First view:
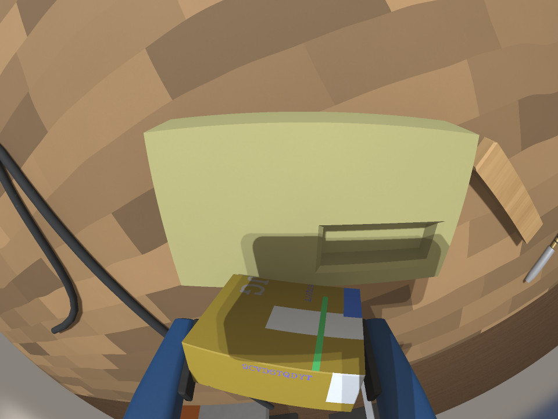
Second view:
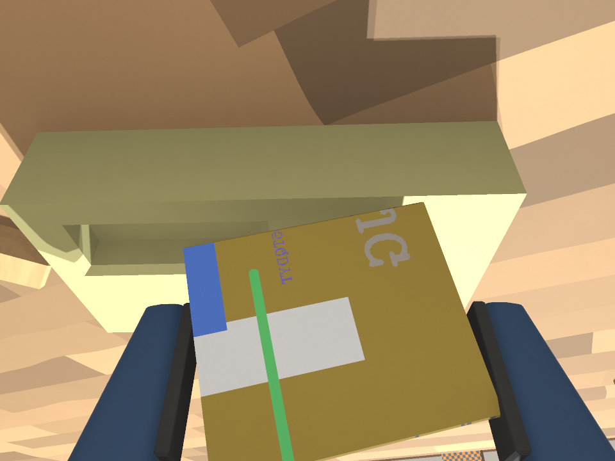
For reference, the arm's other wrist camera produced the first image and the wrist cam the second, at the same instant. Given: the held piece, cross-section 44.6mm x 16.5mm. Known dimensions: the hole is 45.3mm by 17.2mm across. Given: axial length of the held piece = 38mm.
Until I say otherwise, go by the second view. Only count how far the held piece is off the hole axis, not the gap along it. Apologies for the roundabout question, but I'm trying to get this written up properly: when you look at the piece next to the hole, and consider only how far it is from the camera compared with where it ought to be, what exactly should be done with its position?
Move it farther from the camera
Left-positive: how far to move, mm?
28.8 mm
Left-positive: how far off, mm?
-28.8 mm
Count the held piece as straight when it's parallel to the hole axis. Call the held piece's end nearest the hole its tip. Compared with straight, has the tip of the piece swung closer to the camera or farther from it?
closer
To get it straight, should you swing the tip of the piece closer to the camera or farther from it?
farther
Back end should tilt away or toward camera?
toward
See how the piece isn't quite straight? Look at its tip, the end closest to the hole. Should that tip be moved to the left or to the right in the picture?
Right
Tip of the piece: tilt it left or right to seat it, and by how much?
Right by 14°
